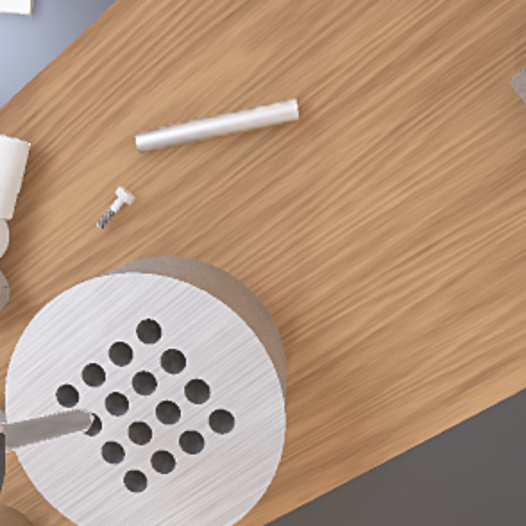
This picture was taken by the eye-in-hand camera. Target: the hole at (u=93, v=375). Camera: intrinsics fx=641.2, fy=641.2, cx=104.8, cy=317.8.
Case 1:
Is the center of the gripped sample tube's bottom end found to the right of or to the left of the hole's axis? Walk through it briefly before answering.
Leading end at [91, 417], hole at [93, 375]
Gap along the axis ≈ 16.7 mm
Pushed straight in, it lands at [103, 404]
Its miss has a component of 9.7 px right
Scale that way ≈ 2.36 px/mm
Offset = 9.7 / 2.36 = 4.1 mm
Answer: right
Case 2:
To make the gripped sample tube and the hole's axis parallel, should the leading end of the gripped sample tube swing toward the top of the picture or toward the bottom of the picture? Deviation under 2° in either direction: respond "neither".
up
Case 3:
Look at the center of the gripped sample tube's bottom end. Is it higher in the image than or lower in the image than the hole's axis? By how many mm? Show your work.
Leading end at [91, 417], hole at [93, 375]
Gap along the axis ≈ 16.7 mm
Pushed straight in, it lands at [103, 404]
Its miss has a component of 27.8 px toward the bottom of the picture
Scale that way ≈ 2.36 px/mm
Offset = 27.8 / 2.36 = 11.8 mm
Answer: lower, 11.8 mm
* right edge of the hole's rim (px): [105, 376]
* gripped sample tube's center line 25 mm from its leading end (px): [56, 425]
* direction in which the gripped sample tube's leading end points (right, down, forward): [0.47, 0.02, 0.88]
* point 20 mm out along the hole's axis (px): [78, 389]
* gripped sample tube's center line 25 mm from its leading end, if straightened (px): [70, 441]
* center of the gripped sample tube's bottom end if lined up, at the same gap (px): [80, 387]
